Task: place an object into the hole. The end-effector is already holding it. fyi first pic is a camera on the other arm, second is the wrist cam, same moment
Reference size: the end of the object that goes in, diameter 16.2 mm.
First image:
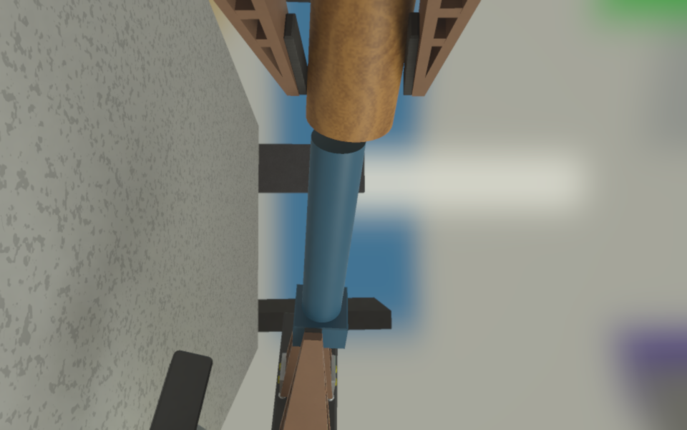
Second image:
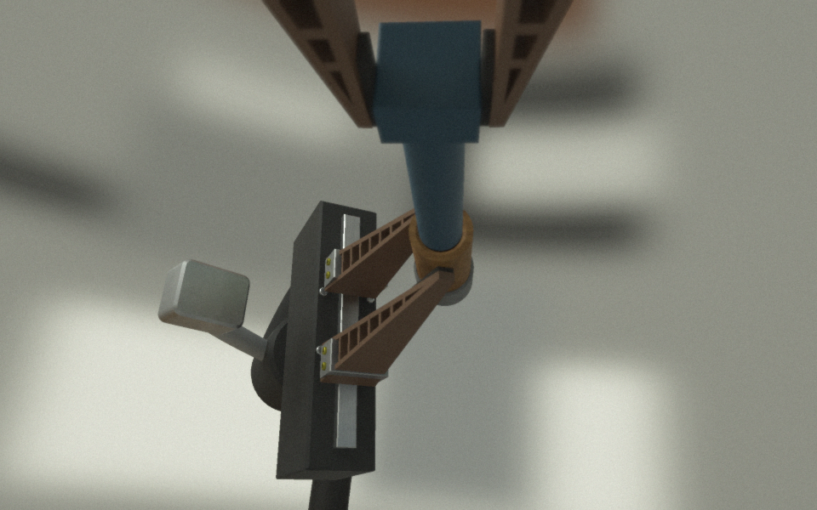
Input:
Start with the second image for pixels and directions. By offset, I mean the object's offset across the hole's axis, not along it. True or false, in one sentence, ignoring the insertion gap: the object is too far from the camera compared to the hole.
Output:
False, it is not too far from the camera.
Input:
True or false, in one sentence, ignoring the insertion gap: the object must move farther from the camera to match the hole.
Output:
True, it must move farther from the camera.
